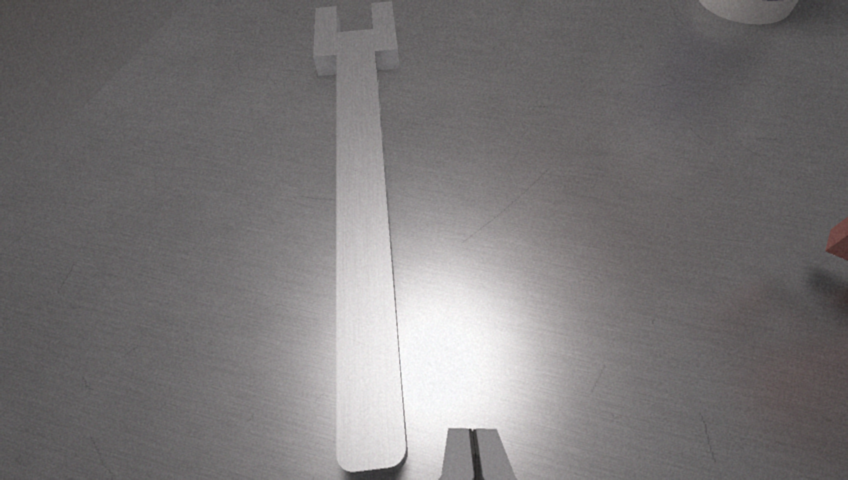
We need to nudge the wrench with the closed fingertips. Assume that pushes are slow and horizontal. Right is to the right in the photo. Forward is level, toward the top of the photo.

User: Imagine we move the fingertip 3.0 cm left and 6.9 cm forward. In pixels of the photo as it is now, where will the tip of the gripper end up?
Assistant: (390, 269)

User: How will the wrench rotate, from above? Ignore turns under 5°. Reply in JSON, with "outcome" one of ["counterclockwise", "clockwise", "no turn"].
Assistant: {"outcome": "no turn"}

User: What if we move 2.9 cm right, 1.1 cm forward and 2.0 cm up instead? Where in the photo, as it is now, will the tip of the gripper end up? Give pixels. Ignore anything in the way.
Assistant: (569, 403)
